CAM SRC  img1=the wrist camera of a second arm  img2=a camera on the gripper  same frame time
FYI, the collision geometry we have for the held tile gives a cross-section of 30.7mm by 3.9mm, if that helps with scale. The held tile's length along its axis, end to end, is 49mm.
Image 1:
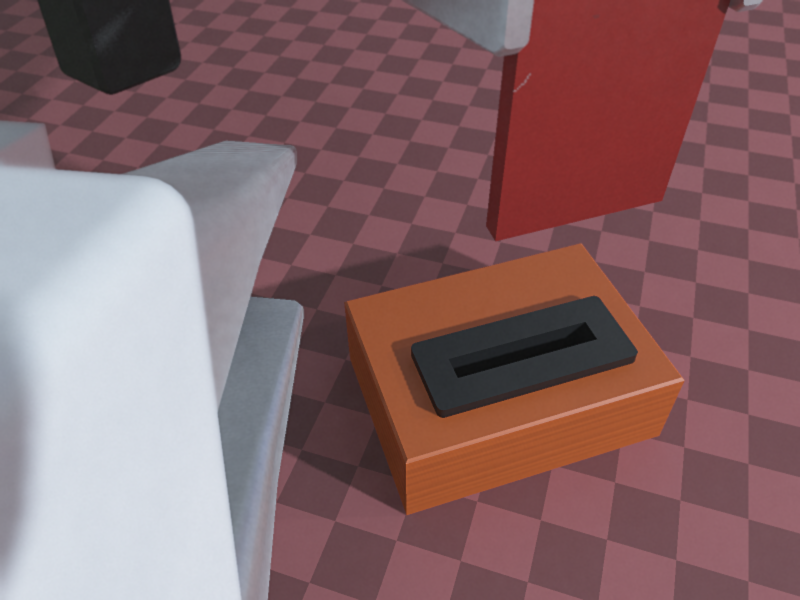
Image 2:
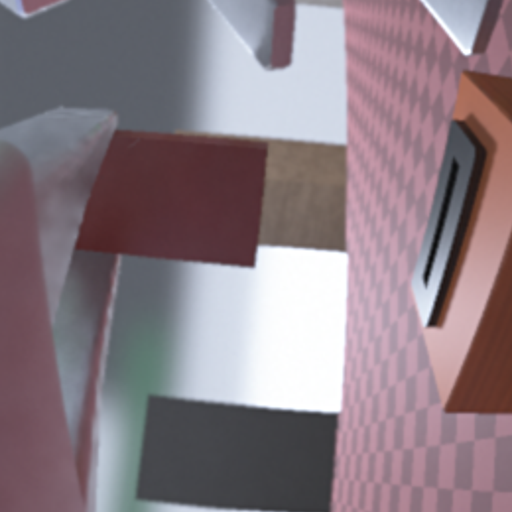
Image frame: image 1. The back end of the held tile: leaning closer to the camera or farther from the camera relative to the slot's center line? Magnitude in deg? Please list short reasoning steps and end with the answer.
If it were straight, the held tile would be seen about 51° from end-on
It's seen about 50° from end-on
Its back end leans 51 - 50 = 1° closer to the camera, so its tip points farther from the camera
Answer: 1 deg closer
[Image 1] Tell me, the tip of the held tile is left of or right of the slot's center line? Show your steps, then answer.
Tip at [575, 214], slot at [523, 349]
Gap along the axis ≈ 40.3 mm
Pushed straight in, it lands at [543, 362]
Its miss has a component of 21.9 px right
Scale that way ≈ 4.85 px/mm
Offset = 21.9 / 4.85 = 4.5 mm
Answer: right
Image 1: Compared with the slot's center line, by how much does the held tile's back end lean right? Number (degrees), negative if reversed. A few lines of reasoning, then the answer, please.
Tip at [575, 214]
30 mm back along its center line: [612, 48]
If it were straight, that would be at [611, 45]
The difference has a component of 2.0 px right
At about 7.52 px/mm, that's 2.0 / 7.52 = 0.3 mm
Its back end leans asin(0.3 / 30) = 1° that way, so its tip points left
Answer: +1
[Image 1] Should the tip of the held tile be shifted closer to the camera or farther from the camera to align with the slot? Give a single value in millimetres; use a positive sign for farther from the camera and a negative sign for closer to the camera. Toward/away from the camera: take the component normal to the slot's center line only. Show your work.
Image 1: tip at [575, 214], slot at [523, 349]
Image 2: tip at [262, 208], slot at [440, 225]
Let g be the gap along the axis, d the offset away from image 1's camera, and s the offset to the right in image 1
s ≈ 4.5 mm
In image 1 it looks 23.8 mm out along the axis: 0.64 g + 0.77 d - 0.02 s = 23.8
In image 2 it looks 39.8 mm out along the axis: 0.95 g - 0.15 d + 0.28 s = 39.8
Solving: g = 40.2 mm, d = -2.4 mm
Answer: +2.4
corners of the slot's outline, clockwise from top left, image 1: [448, 359], [585, 321], [597, 339], [457, 378]
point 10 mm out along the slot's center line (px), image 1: [529, 317]
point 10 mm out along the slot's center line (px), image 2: [398, 221]
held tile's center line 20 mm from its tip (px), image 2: [174, 199]
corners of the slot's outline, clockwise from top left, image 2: [453, 155], [459, 165], [426, 290], [421, 277]
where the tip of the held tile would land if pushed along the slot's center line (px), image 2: [433, 223]
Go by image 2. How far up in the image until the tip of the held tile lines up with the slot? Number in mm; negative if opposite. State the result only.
-0.3
